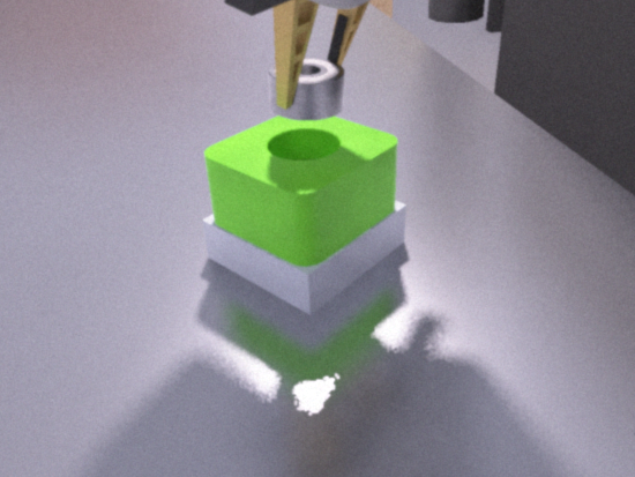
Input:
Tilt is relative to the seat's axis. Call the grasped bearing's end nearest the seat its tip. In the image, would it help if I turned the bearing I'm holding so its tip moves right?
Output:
Yes

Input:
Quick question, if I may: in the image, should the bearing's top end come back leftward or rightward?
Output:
It should come back 2° leftward.

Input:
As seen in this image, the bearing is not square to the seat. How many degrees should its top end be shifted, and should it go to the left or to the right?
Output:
2 degrees, to the left

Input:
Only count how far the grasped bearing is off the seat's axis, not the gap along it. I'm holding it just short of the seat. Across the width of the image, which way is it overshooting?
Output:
To the right.

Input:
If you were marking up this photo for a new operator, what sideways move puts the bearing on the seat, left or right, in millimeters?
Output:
Left, 2.2 mm
